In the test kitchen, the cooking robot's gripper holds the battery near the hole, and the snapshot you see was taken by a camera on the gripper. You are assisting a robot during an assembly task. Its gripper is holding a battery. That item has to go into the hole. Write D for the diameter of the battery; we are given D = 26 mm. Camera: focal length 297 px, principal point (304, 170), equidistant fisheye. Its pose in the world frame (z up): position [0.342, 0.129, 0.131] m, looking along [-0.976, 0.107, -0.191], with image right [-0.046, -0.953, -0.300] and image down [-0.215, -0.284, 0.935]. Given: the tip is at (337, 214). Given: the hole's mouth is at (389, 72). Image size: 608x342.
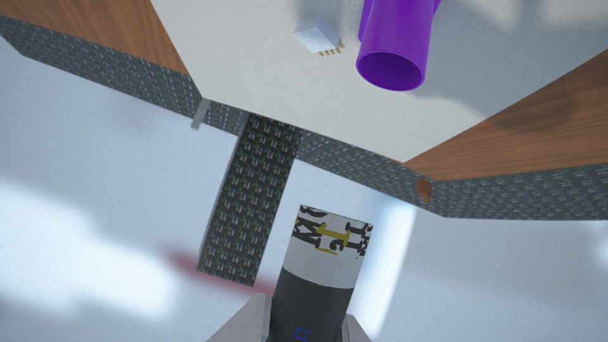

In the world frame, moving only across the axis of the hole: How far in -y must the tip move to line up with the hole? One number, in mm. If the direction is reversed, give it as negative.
+5.7
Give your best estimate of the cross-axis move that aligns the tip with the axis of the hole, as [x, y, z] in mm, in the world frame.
[-3.5, -5.7, 0.0]
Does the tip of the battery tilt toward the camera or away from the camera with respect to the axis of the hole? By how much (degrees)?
toward, 5°
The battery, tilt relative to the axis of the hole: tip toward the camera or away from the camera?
toward
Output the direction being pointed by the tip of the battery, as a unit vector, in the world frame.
[0.09, 0.01, -1.00]
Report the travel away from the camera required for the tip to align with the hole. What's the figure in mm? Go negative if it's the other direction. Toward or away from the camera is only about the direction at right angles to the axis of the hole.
+3.9
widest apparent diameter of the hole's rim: 65 px
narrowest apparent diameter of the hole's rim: 35 px
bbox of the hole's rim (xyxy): [358, 52, 421, 90]
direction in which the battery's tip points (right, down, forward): [0.28, -0.95, 0.11]
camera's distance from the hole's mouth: 12.6 cm
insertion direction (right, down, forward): [0.30, -0.93, 0.19]
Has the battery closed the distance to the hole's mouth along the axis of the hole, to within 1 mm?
no
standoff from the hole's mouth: 61.5 mm
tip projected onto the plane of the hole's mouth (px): (377, 64)
